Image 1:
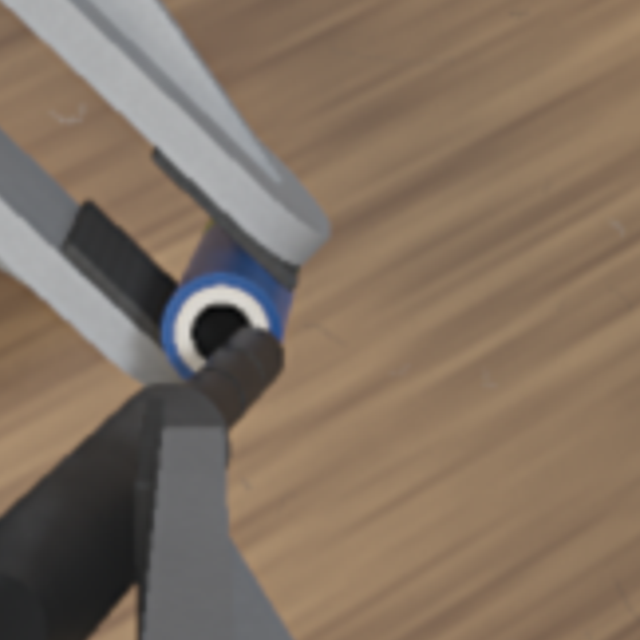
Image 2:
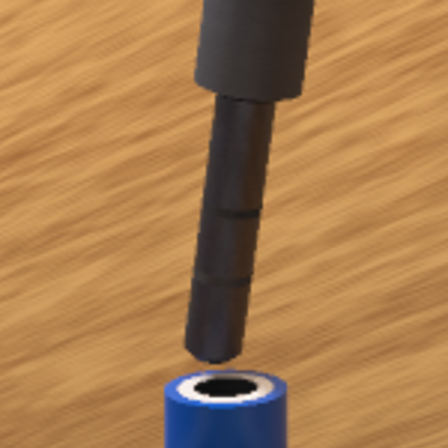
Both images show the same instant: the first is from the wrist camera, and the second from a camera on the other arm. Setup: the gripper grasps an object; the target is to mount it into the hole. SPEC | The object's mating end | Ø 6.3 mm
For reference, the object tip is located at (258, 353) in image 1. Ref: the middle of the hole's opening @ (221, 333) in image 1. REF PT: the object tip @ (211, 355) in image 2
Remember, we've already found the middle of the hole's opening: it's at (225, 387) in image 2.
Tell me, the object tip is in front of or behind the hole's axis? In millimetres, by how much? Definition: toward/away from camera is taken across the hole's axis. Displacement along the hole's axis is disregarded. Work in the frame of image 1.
behind, 0.1 mm
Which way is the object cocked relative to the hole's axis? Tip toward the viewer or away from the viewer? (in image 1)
toward
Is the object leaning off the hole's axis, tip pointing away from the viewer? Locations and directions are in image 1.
no
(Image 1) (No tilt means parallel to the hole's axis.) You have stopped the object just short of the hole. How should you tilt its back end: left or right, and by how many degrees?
Right, 10°
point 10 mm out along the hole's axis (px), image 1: (212, 359)
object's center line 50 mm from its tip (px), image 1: (97, 521)
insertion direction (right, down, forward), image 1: [0.08, 0.00, 1.00]
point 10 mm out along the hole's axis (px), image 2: (225, 293)
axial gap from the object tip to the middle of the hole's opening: 2.3 mm
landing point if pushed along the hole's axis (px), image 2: (211, 376)
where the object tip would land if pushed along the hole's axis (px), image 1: (260, 347)
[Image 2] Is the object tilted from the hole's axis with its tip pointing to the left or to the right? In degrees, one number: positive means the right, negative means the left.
-7
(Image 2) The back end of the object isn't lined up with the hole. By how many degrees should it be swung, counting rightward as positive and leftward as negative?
-7°
